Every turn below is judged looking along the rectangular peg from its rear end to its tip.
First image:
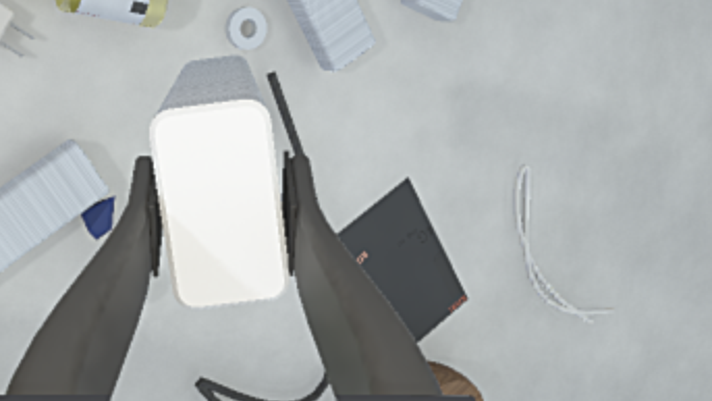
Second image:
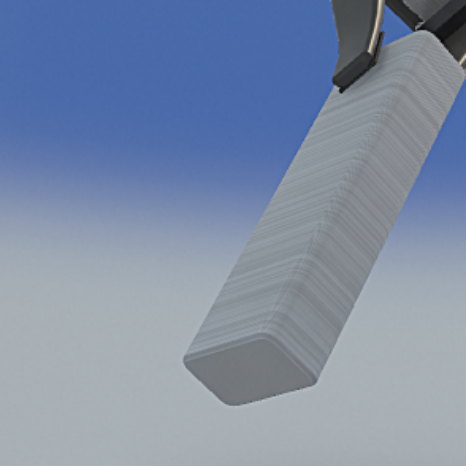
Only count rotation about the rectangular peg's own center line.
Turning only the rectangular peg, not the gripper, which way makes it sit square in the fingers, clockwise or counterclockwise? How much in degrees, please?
7 degrees clockwise
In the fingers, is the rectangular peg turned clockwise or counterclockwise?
Counterclockwise
